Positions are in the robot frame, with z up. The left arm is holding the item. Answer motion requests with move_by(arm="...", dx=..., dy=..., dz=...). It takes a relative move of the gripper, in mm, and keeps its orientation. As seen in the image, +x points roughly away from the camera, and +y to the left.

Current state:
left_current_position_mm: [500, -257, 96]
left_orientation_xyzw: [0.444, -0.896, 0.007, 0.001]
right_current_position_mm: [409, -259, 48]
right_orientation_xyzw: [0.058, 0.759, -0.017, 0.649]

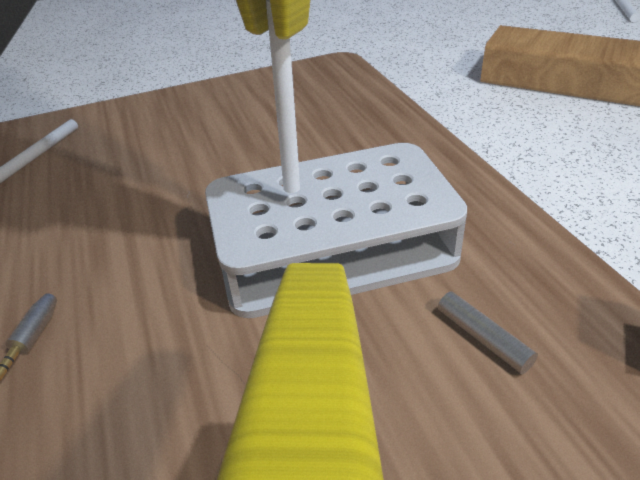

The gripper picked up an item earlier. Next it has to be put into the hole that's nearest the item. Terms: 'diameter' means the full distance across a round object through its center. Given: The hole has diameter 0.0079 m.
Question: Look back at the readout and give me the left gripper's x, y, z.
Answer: [500, -257, 96]

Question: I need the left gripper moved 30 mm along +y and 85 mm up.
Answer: move_by(arm="left", dx=0, dy=30, dz=85)
